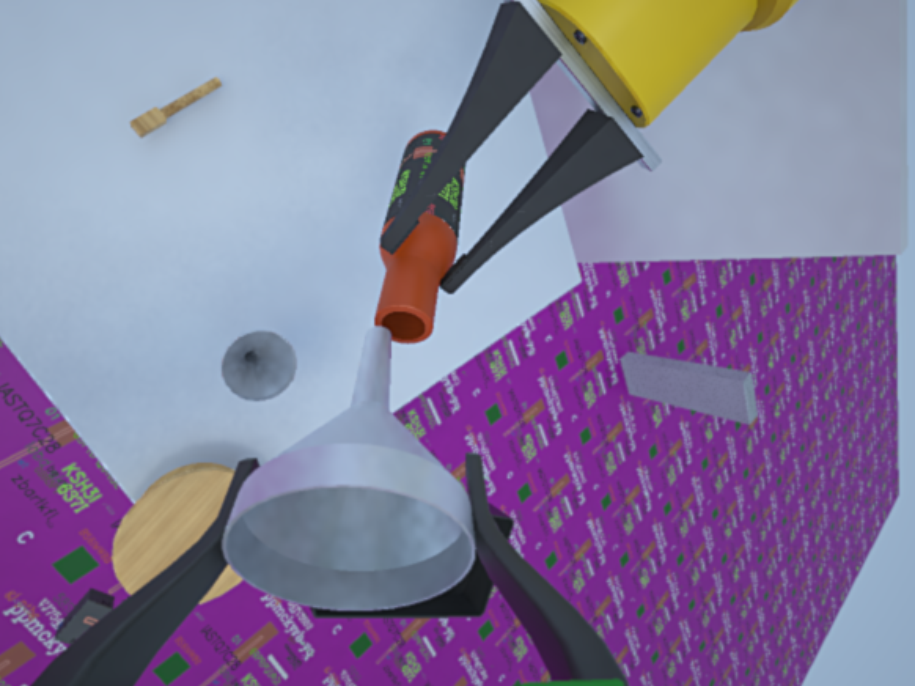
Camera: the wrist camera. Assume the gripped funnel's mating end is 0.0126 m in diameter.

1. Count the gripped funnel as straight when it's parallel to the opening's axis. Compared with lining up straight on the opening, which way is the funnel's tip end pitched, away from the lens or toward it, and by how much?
Away from the lens, 15°
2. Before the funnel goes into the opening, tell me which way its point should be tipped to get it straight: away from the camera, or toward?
Toward
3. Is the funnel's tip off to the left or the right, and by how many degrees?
The left, 4°
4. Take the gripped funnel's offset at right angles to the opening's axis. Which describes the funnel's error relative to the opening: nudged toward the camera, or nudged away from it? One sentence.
It's nudged toward the camera.
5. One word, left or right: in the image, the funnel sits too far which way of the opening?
left
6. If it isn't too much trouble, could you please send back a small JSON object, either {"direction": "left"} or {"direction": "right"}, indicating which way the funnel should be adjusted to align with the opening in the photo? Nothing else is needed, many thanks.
{"direction": "right"}
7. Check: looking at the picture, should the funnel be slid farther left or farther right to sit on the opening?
Farther right
